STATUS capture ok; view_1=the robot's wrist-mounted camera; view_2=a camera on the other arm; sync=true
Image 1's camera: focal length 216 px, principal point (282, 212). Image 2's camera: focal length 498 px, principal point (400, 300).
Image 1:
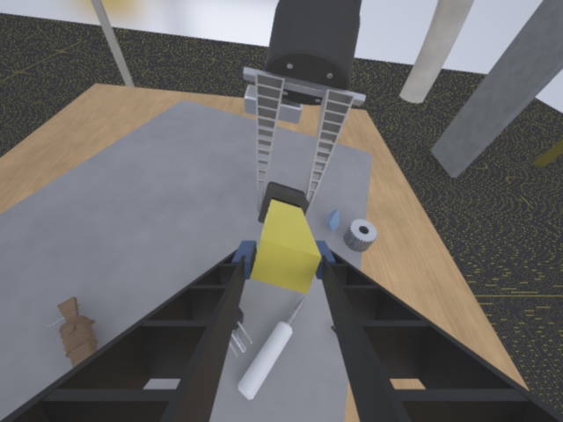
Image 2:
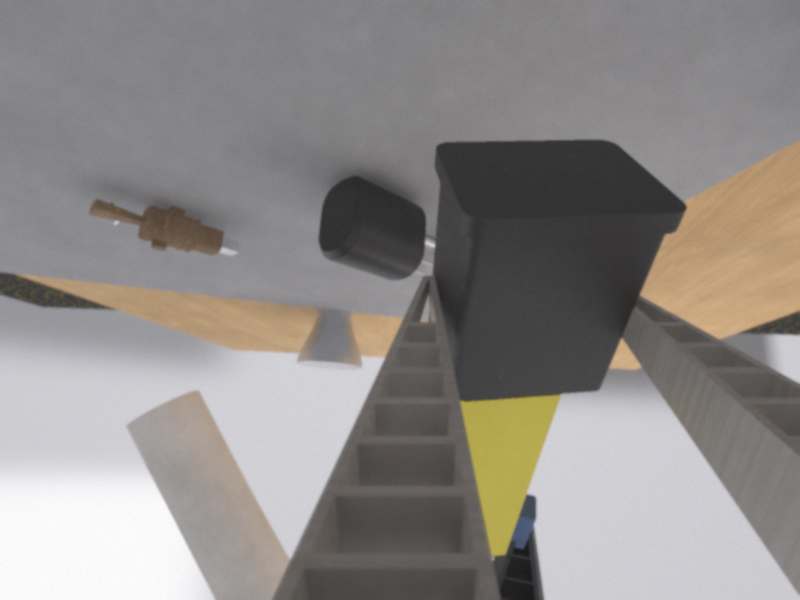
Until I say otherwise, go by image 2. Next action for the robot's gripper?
It's lined up and straight, so guide it straight in.
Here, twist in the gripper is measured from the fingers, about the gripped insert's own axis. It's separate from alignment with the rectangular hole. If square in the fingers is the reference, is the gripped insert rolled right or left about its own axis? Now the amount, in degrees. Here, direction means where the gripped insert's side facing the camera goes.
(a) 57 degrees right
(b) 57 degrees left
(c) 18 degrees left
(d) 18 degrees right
d
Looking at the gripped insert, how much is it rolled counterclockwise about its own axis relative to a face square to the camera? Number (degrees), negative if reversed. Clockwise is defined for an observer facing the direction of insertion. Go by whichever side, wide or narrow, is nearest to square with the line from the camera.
-25
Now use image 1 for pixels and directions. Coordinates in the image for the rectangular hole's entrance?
(283, 211)
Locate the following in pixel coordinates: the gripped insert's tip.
(283, 214)
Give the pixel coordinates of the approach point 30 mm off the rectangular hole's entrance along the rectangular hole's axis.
(283, 221)
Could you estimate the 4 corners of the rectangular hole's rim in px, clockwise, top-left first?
(271, 196), (300, 206), (294, 225), (265, 217)
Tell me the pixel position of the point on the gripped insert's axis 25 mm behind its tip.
(283, 223)
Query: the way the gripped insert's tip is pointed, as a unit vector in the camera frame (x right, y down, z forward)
[-0.01, -0.24, 0.97]
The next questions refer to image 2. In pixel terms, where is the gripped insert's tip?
(503, 372)
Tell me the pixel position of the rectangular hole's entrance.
(508, 350)
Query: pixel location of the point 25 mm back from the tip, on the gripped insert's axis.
(490, 430)
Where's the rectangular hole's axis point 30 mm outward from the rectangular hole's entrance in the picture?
(491, 423)
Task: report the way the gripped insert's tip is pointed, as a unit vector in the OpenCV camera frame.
[0.03, -0.78, -0.63]
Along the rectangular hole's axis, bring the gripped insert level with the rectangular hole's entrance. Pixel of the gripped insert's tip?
(508, 350)
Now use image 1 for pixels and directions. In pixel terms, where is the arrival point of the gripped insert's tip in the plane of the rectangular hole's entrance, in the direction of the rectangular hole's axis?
(283, 211)
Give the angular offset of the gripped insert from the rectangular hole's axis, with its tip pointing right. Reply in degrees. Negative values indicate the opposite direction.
0
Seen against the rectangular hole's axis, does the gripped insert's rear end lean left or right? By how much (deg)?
0 degrees
